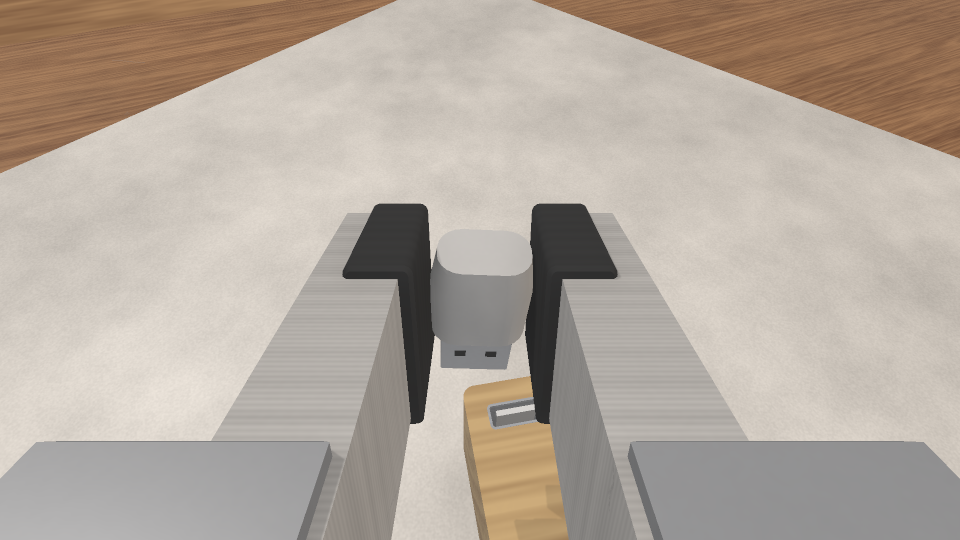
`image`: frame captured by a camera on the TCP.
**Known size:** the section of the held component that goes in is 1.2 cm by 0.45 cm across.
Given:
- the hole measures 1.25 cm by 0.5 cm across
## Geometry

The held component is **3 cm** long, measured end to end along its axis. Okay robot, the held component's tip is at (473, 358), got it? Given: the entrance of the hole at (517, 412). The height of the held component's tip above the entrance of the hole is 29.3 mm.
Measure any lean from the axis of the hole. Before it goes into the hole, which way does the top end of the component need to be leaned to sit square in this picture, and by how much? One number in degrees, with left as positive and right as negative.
2°

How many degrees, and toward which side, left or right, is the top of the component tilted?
2 degrees, right

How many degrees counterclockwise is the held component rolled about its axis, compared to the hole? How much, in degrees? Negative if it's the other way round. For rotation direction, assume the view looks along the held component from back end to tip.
-11

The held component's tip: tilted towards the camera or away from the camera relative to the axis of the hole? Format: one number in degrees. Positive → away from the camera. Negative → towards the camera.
-1

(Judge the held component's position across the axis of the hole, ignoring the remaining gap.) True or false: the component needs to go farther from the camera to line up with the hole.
True

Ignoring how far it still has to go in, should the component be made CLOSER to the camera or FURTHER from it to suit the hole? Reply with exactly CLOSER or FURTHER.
FURTHER

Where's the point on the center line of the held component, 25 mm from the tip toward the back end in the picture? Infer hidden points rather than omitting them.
(482, 273)

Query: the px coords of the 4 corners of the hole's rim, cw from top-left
(489, 406), (540, 397), (546, 417), (493, 427)

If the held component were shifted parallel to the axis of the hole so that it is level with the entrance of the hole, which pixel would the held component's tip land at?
(471, 420)

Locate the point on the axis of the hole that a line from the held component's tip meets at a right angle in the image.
(530, 348)

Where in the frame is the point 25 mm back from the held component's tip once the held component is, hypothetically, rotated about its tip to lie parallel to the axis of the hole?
(476, 273)
